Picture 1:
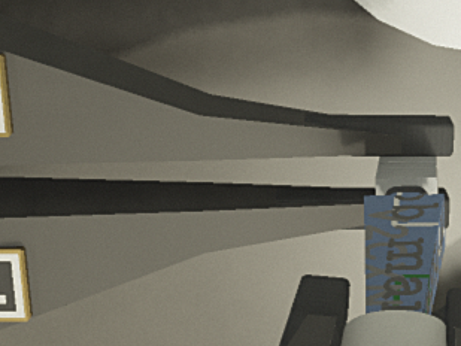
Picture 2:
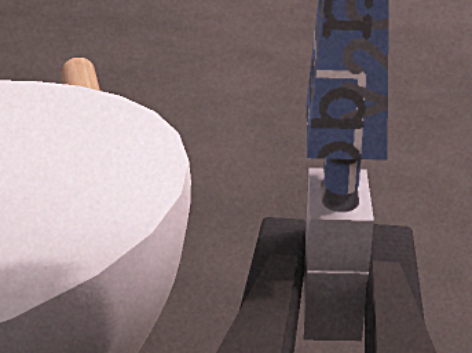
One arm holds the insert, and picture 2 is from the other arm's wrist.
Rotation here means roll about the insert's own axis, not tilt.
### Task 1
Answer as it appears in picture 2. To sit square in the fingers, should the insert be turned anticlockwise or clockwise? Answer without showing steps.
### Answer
Clockwise
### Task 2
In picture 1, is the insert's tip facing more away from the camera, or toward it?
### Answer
Away
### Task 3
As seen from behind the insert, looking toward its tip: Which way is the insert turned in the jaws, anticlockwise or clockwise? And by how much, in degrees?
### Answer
Anticlockwise, 7°
